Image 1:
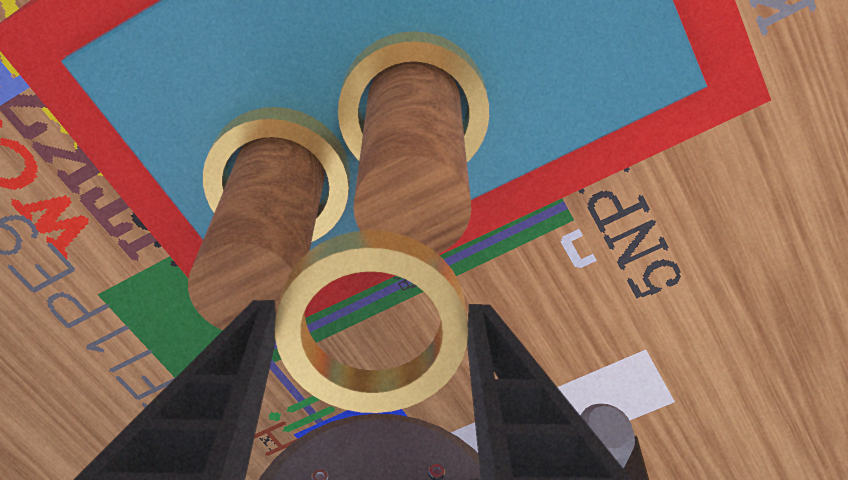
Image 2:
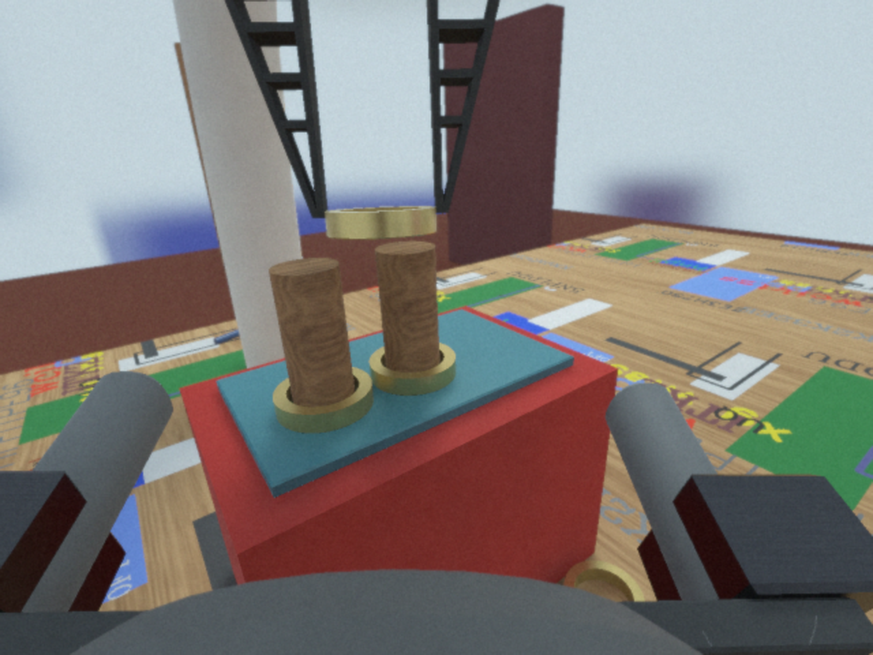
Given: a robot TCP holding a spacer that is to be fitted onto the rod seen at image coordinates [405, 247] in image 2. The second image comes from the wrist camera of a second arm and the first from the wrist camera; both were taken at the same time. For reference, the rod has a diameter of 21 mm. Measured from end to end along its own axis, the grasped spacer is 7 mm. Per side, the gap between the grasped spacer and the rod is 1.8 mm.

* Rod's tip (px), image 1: (412, 209)
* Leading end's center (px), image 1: (373, 313)
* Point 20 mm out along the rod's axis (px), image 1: (411, 270)
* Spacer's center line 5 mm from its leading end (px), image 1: (372, 327)
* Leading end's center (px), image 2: (382, 233)
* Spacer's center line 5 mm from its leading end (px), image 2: (381, 216)
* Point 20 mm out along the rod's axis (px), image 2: (401, 187)
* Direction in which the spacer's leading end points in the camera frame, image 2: [0.04, 0.95, 0.30]
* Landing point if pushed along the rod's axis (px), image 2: (384, 260)
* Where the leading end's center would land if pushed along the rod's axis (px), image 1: (375, 286)

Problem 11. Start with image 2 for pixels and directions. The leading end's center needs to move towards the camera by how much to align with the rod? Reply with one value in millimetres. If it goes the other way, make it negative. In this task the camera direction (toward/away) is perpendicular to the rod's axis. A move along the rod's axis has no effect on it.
-16.7

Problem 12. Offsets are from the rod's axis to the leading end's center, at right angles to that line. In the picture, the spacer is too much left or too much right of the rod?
Too much left

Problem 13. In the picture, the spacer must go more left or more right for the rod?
More right

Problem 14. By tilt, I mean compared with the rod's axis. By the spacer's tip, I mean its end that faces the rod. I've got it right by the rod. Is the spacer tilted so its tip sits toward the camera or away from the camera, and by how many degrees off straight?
Tip toward the camera, 5°

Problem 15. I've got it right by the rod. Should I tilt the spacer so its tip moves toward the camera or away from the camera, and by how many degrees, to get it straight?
Tip away from the camera, 5°

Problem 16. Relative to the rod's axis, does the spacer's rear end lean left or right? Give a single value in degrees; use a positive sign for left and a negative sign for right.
-1
